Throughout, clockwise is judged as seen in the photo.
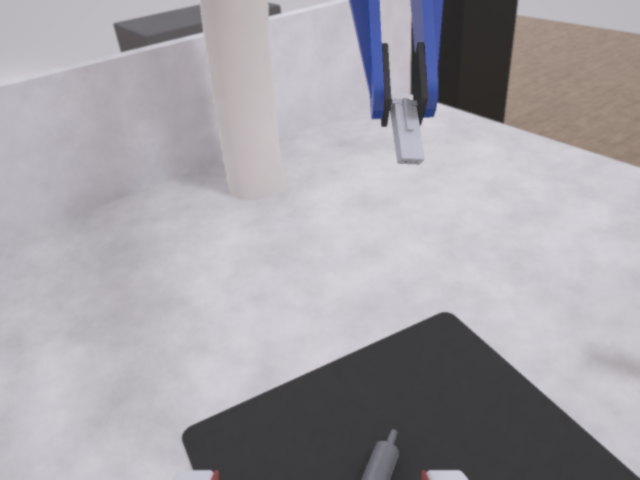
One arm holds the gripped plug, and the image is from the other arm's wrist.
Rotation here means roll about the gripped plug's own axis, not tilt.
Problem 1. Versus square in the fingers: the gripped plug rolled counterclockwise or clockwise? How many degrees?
Clockwise, 18°
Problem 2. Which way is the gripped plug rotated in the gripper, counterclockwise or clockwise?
Clockwise
